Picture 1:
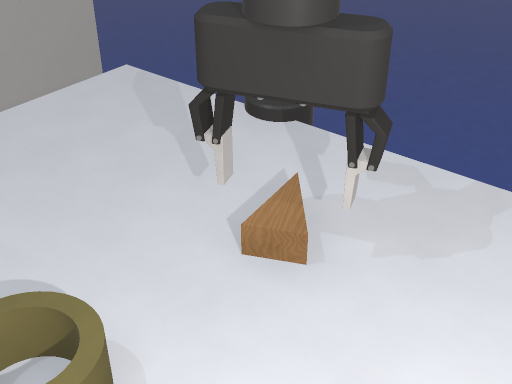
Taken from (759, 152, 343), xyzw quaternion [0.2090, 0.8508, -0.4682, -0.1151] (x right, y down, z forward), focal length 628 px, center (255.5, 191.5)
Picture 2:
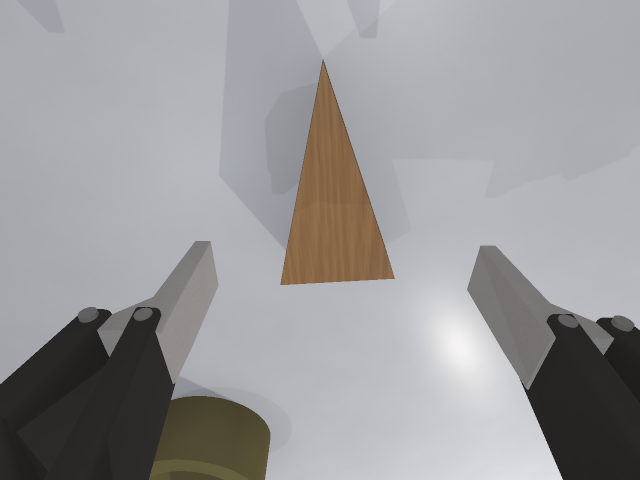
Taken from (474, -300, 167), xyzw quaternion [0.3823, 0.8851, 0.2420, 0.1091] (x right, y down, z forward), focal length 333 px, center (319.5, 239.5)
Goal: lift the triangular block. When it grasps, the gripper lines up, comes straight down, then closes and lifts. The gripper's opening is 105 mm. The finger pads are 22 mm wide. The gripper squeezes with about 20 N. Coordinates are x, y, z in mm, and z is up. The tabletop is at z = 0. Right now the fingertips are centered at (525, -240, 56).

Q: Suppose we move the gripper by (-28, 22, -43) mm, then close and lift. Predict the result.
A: A finger hits the triangular block on the way in.

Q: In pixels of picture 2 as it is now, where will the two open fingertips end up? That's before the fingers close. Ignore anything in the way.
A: (305, 207) and (512, 211)

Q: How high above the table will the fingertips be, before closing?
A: 13 mm

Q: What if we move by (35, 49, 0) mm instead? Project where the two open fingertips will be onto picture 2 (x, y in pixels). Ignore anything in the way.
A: (258, 362) and (469, 366)

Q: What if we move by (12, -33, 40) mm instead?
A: (53, 304) and (423, 310)

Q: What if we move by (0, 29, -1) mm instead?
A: (270, 300) and (509, 304)
